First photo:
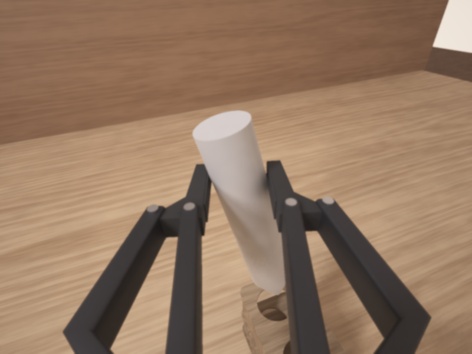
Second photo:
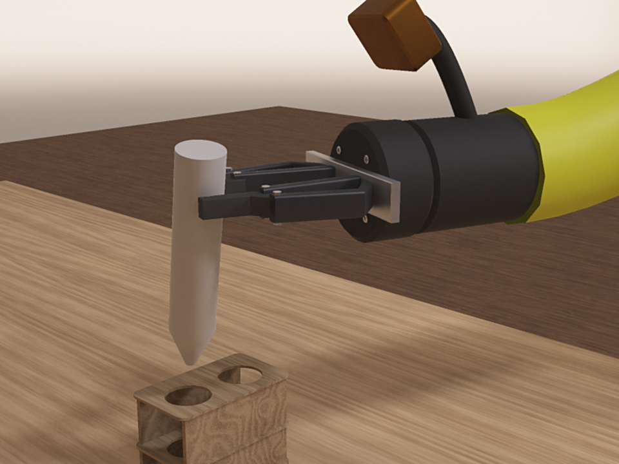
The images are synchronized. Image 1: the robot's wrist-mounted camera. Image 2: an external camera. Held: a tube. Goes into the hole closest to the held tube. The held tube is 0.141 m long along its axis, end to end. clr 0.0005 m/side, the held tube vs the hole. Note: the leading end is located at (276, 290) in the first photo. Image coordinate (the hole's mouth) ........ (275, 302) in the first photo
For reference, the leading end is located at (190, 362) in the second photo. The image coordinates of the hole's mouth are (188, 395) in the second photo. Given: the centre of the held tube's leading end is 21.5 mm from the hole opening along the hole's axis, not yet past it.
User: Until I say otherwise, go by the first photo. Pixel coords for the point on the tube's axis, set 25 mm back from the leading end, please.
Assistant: (270, 271)

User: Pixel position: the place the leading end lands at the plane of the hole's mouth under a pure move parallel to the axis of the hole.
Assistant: (275, 305)

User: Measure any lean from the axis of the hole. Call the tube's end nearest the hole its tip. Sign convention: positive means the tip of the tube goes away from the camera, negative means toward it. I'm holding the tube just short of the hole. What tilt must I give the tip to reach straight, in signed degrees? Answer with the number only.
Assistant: -3

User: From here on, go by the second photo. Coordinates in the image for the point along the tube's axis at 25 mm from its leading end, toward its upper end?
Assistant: (192, 328)

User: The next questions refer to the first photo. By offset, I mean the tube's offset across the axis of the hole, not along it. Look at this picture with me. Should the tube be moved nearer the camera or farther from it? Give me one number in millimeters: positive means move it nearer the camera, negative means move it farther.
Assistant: -2 mm

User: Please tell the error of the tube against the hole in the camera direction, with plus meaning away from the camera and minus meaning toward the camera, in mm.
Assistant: -2 mm

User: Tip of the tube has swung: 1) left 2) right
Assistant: 2

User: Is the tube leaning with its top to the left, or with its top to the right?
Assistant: Top to the left

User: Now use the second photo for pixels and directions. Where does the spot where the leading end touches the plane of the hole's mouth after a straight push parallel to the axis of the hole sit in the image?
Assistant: (191, 394)

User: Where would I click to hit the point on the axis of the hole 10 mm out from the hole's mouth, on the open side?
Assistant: (187, 380)

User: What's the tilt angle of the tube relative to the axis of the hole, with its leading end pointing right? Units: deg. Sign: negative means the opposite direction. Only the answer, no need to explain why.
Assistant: -4
